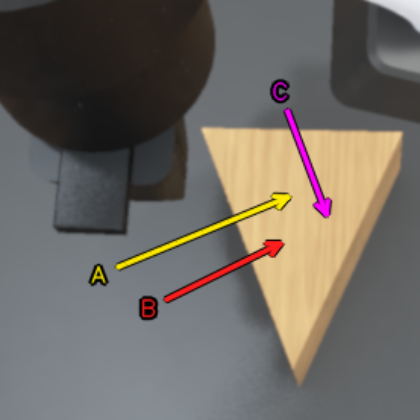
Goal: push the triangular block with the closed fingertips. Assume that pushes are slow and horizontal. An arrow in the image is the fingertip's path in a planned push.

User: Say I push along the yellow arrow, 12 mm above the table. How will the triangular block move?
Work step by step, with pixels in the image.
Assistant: The push goes from (118, 266) to (287, 197).
In the image, it goes mostly right.
The center of mass is at (302, 223). Projected to the push's height, it's at (303, 230).
The push's line passes above the center of mass.
Pushing right, above the center of mass, turns it clockwise.
Answer: It slides, and turns clockwise by about 25° (seen from above).
